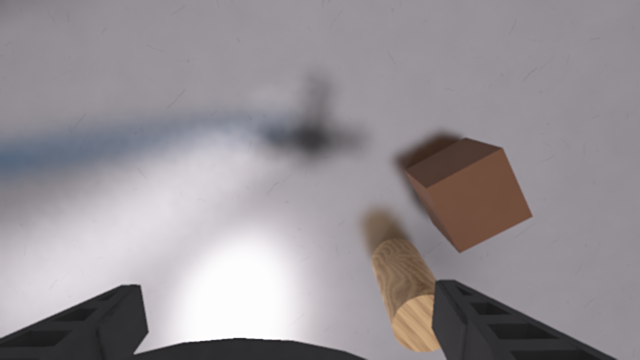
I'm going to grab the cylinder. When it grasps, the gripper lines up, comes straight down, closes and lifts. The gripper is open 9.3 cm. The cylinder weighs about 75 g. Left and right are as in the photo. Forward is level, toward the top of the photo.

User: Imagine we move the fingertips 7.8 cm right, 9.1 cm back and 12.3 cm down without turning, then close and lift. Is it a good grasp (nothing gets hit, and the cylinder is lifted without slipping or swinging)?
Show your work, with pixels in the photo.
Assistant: Open fingertips: [347, 309] and [469, 307]
Their height above the table: 5.1 cm
Way in: clear.
The fingers overlap it by 3.3 cm from their tips.
Width at the pads: 4.2 cm
Once gripped, the pads press on it about 10° from head-on.
Weight: about 75 g
Center of mass: [408, 287], 1.3 cm horizontally from the middle of where it's gripped
The pads can hold that.
Answer: Yes.

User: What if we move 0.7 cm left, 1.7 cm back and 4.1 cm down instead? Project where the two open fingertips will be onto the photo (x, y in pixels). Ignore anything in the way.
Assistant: [179, 285] and [382, 282]

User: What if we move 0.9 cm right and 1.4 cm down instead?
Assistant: [191, 283] and [445, 280]

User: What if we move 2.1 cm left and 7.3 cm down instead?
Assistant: [175, 223] and [347, 220]
